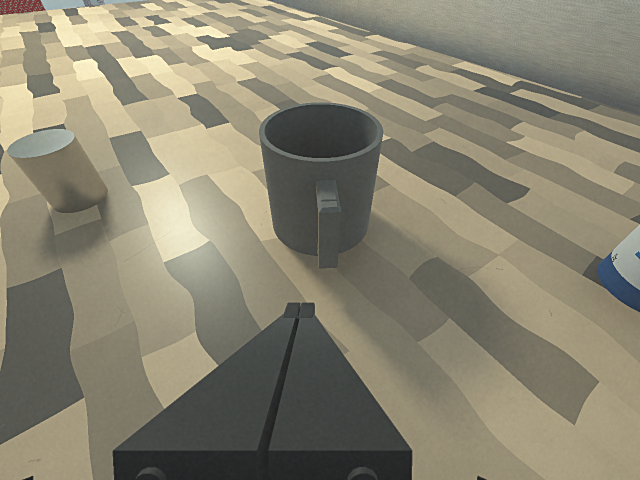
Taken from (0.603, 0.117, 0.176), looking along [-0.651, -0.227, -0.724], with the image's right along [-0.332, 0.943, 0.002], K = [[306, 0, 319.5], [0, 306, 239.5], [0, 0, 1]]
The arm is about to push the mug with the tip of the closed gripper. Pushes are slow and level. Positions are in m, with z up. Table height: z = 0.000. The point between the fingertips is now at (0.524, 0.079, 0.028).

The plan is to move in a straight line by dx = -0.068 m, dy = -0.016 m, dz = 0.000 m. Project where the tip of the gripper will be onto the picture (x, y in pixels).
(316, 225)

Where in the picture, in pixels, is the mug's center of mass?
(321, 191)

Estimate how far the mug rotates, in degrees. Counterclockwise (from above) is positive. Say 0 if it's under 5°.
0

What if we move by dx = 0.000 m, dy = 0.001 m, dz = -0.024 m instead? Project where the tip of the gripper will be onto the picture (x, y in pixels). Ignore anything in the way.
(304, 333)

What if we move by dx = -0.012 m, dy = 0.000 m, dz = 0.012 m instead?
(308, 283)
